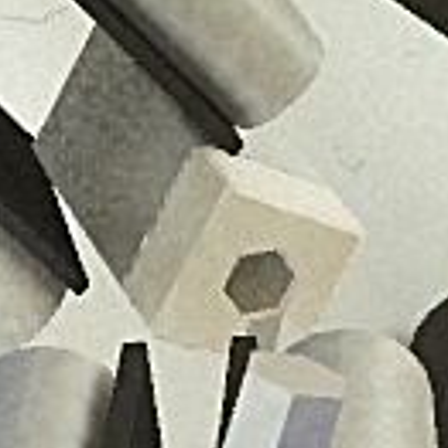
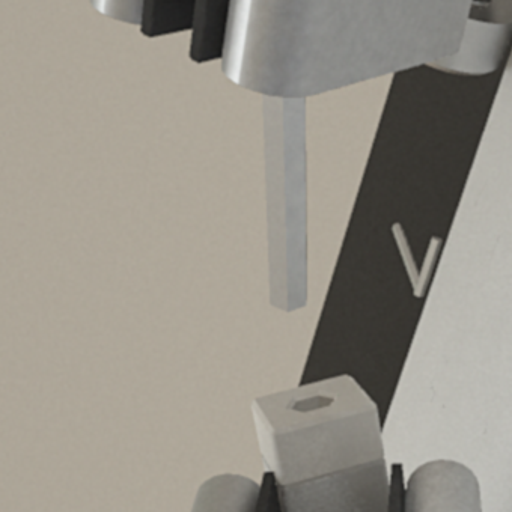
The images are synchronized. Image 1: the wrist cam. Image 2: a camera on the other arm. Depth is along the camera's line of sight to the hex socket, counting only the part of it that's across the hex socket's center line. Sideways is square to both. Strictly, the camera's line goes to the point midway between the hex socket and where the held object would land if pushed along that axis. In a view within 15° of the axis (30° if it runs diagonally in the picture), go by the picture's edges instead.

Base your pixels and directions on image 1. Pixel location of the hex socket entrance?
[261, 285]
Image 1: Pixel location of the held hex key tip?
[274, 343]
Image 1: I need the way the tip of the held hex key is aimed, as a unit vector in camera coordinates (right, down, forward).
[0.03, -0.25, 0.97]
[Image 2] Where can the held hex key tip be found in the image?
[288, 299]
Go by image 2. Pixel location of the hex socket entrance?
[311, 400]
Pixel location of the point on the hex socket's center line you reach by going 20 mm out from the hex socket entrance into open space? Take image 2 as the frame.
[271, 183]
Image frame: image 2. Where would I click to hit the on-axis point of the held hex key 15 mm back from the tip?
[285, 153]
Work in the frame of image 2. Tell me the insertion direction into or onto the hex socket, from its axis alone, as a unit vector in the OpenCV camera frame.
[0.13, 0.93, 0.34]
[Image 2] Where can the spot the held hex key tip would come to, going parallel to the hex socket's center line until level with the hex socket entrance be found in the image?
[311, 420]
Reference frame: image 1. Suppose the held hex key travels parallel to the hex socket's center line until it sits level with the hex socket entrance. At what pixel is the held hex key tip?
[202, 244]
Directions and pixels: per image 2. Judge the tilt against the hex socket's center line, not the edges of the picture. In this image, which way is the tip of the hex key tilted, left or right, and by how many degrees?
Left, 6.8 degrees
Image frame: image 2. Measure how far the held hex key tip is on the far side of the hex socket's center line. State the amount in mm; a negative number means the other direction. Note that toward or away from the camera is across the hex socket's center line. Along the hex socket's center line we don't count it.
-4
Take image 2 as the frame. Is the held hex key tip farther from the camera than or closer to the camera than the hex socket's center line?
Closer
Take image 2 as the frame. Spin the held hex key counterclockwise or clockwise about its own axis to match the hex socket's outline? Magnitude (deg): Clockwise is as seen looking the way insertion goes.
Clockwise, 11.4 degrees
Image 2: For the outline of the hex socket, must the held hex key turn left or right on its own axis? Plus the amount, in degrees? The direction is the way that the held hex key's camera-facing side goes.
Left, 11.4 degrees
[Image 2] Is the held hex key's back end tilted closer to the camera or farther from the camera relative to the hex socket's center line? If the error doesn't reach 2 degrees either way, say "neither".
Closer
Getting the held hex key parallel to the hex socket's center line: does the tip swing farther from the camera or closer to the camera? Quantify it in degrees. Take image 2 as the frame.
Closer, 26.1 degrees
